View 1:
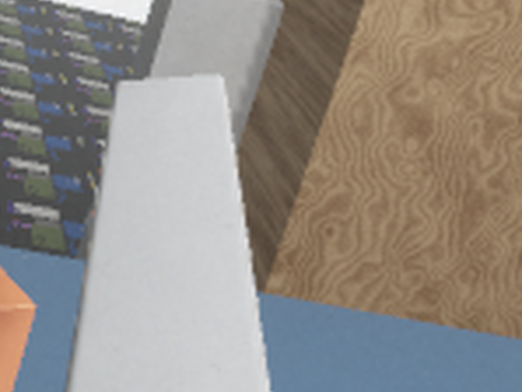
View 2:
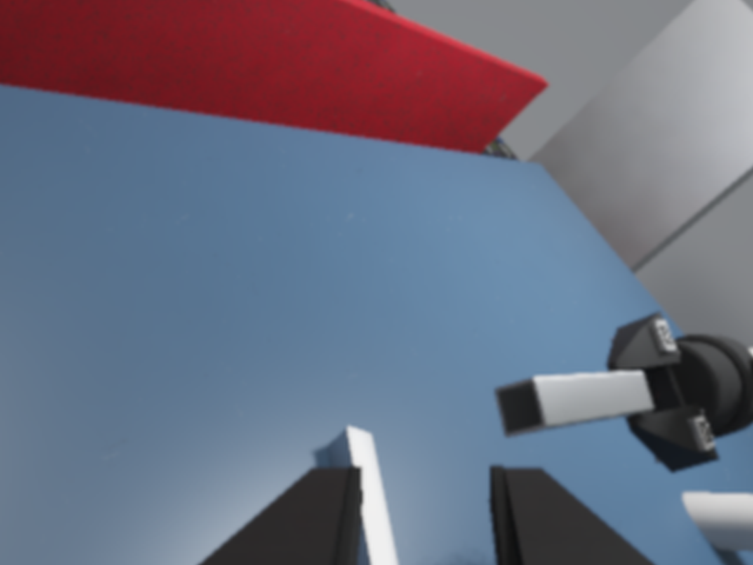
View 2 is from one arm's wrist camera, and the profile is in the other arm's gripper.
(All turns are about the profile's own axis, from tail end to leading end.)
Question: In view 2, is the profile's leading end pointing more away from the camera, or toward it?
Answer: toward
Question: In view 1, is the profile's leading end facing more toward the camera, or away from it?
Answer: away
